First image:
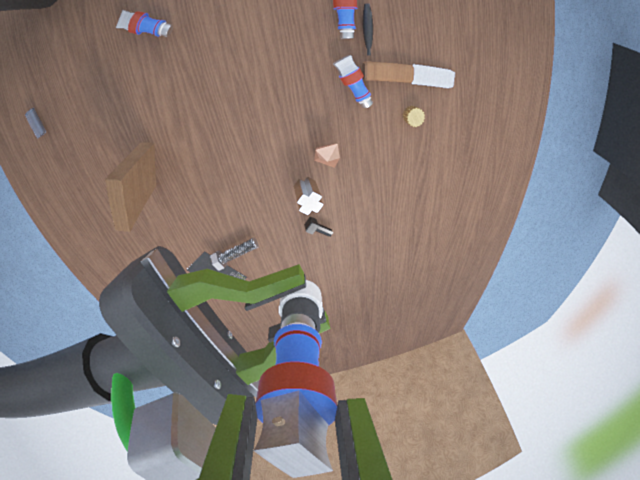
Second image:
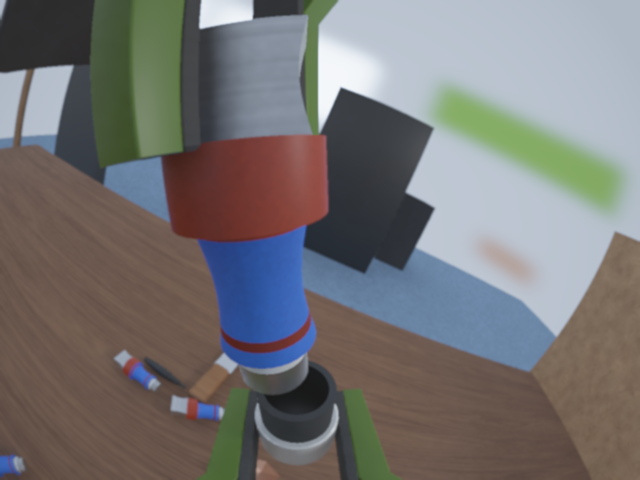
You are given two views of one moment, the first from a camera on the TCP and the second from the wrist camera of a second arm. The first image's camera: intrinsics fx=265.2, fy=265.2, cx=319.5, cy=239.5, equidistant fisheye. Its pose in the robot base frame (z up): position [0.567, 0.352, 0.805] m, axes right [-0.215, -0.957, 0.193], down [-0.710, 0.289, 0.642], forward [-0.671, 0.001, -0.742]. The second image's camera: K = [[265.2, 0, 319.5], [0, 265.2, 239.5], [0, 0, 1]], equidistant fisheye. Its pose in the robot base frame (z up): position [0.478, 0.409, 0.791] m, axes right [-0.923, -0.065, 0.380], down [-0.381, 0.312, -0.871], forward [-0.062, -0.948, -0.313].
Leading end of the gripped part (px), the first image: x=298, y=326
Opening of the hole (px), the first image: x=300, y=327
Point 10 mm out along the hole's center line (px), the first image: x=300, y=343
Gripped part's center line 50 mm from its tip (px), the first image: x=295, y=432
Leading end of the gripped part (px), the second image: x=274, y=370
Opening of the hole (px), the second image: x=296, y=387
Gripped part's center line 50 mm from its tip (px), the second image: x=240, y=98
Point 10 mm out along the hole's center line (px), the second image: x=296, y=357
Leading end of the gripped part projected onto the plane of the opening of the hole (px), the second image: x=276, y=382
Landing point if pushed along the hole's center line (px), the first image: x=298, y=319

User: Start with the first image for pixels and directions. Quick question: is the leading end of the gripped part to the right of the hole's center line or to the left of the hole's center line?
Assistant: Left

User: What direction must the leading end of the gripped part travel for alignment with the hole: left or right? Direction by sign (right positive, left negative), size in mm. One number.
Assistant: 0.9

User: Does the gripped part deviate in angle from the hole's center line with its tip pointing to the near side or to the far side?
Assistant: Far side

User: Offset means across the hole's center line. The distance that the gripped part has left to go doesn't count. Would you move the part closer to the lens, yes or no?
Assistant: No

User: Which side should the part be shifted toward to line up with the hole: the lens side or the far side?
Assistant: the far side

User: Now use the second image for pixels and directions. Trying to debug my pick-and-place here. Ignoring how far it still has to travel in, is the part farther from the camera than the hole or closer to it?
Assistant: Farther

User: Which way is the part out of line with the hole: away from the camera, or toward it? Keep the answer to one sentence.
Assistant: It is out of line away from the camera.
